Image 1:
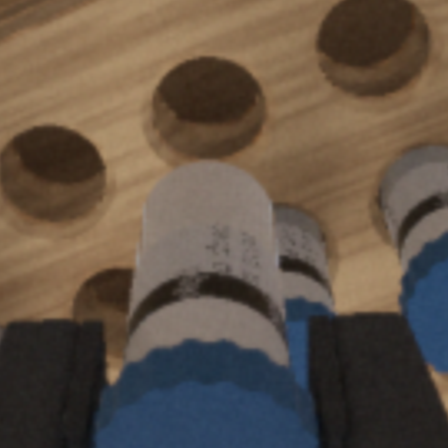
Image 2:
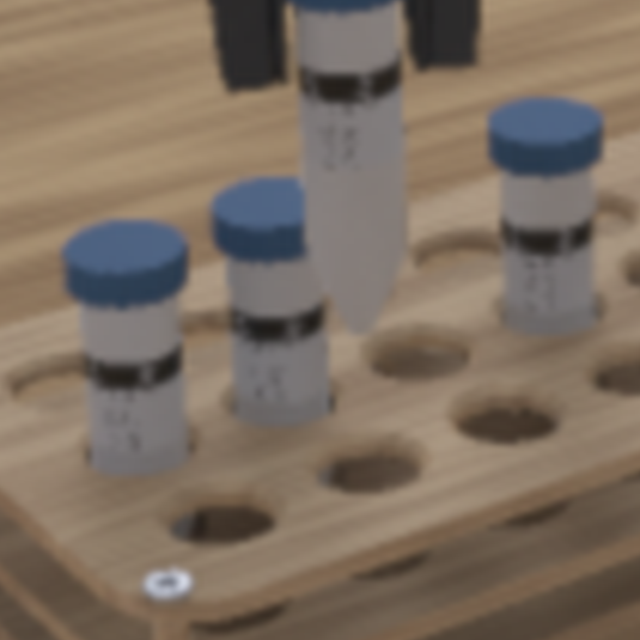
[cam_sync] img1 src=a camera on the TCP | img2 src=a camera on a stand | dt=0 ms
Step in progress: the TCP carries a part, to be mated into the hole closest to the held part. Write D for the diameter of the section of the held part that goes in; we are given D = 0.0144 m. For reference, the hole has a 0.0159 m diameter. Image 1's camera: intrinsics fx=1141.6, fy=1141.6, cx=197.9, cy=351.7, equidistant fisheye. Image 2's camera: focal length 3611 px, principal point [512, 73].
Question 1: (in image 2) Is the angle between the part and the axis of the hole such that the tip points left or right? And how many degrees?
0 deg

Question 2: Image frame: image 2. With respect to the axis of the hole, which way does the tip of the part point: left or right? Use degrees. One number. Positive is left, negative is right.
0
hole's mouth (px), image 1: [208, 115]
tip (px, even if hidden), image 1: [208, 176]
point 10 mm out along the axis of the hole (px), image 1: [208, 141]
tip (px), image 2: [361, 329]
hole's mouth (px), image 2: [367, 461]
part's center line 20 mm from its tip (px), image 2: [355, 202]
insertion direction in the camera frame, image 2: [0.03, 0.92, 0.40]
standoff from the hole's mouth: 0.0214 m
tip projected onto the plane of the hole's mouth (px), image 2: [367, 461]
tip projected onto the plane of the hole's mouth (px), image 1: [208, 115]
